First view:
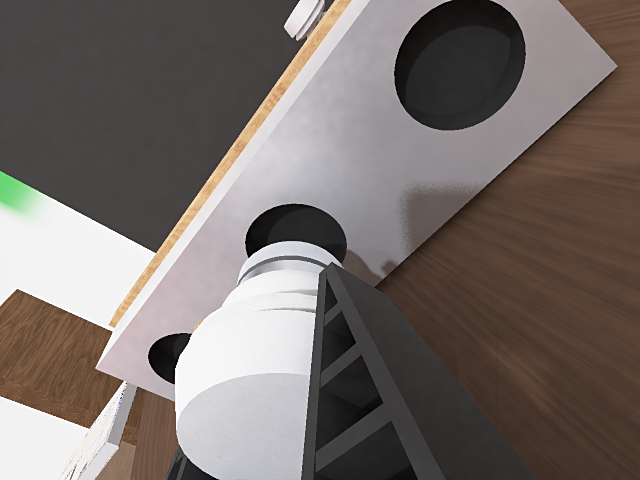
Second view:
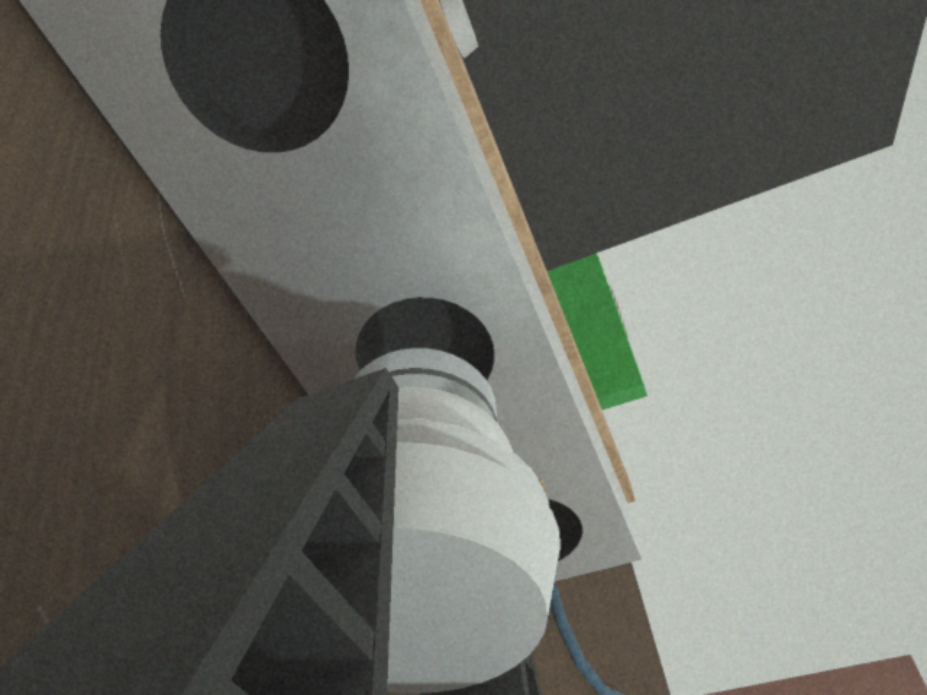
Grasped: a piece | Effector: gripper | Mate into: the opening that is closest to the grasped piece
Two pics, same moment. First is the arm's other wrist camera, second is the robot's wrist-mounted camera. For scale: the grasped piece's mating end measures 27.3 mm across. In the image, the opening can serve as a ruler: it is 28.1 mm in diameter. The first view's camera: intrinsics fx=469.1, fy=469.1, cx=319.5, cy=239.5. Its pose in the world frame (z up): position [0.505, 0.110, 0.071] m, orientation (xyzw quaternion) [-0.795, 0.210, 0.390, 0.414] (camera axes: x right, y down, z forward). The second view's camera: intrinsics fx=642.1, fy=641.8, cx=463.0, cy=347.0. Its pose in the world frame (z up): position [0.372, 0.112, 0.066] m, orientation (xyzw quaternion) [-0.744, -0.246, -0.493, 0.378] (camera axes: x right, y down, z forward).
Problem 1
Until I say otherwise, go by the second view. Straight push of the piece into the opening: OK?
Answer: Yes. It's lined up and straight, so guide it straight in.
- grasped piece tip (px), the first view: (293, 282)
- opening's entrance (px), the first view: (296, 247)
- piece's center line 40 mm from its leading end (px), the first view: (283, 427)
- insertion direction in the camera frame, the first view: [0.00, -0.58, 0.81]
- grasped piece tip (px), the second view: (421, 405)
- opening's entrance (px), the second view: (425, 356)
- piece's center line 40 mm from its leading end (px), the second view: (405, 603)
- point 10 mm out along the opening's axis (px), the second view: (422, 388)
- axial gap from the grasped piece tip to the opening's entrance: 15.1 mm
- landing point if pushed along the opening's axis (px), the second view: (425, 356)
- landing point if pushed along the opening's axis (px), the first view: (296, 247)
